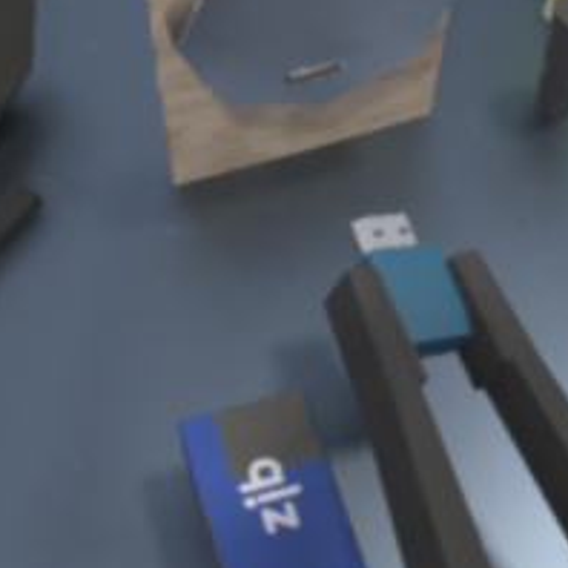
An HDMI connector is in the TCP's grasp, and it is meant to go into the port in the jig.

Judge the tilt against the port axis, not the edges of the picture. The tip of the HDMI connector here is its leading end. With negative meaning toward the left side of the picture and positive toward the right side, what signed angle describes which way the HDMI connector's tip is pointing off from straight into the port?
+2.0°
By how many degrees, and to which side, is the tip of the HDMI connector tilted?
2.0° to the right
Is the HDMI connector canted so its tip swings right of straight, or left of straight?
Right
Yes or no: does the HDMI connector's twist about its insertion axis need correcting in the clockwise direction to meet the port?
No
